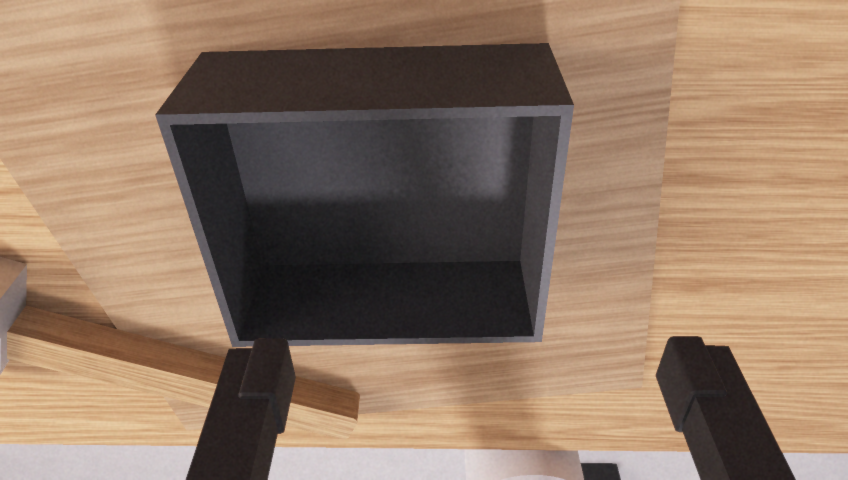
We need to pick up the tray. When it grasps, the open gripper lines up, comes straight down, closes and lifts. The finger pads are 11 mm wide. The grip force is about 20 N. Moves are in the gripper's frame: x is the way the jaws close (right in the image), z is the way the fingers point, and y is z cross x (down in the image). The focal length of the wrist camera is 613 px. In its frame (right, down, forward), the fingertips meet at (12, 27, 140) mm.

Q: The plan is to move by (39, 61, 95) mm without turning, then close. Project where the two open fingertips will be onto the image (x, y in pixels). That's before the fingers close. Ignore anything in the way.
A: (449, 276) and (653, 275)

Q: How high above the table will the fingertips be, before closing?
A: 63 mm

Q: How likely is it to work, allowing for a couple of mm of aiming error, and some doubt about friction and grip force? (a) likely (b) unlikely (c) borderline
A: b

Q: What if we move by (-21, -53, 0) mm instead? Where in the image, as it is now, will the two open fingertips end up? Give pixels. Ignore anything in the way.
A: (126, 157) and (607, 153)
